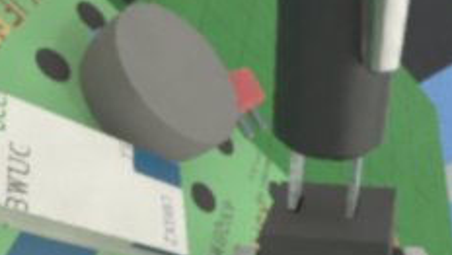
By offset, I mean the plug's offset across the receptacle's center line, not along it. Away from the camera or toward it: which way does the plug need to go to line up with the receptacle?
away
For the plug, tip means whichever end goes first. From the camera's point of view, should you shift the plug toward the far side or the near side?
The far side
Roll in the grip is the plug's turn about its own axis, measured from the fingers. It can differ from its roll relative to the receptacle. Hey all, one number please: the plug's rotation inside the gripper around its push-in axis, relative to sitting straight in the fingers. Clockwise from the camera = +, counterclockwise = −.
28.3°
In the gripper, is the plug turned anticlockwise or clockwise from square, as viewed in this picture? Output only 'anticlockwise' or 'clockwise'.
clockwise
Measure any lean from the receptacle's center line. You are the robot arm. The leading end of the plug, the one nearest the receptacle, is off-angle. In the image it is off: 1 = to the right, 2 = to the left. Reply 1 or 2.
2
